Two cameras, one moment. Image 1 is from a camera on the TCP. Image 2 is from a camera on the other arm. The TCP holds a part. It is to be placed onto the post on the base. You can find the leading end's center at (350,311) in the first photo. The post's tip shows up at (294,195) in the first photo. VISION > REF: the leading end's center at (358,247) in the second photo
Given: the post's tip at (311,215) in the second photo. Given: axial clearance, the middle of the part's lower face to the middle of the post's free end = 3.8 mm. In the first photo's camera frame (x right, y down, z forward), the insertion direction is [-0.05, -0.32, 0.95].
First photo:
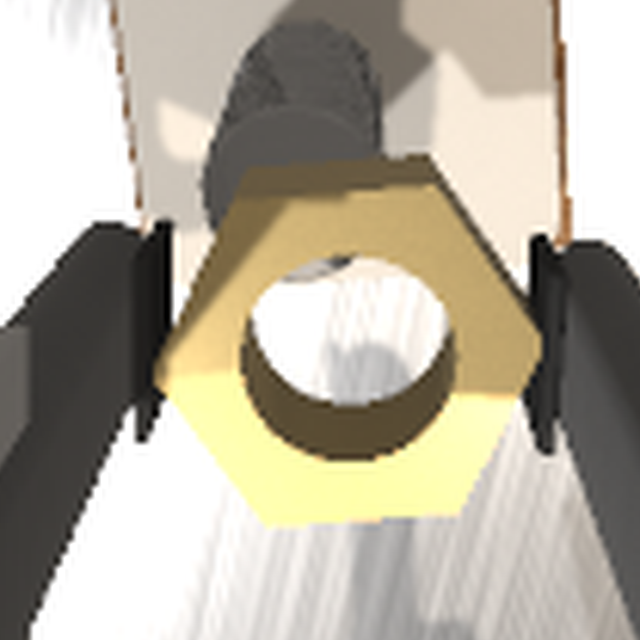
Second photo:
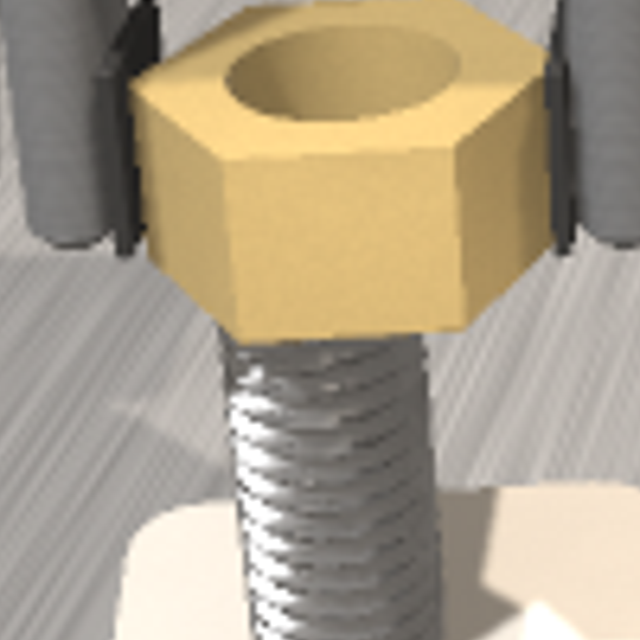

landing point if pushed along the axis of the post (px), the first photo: (350,298)
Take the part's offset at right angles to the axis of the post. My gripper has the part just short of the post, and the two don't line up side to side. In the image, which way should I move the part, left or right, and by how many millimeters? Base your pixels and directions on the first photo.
Left, 6.4 mm
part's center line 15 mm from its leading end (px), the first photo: (349,354)
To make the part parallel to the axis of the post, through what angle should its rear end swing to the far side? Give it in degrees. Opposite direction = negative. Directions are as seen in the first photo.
5
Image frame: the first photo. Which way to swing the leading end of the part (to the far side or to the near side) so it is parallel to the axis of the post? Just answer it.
near side
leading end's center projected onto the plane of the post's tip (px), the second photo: (361,283)
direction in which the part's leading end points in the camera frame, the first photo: [-0.04, -0.23, 0.97]
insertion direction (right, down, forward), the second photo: [0.04, 0.89, 0.45]
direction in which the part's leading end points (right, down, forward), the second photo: [0.05, 0.93, 0.37]
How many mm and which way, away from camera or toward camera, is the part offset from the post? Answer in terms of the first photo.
11.1 mm away from the camera.
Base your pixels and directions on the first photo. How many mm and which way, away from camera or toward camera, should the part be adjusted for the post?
11.1 mm toward the camera.
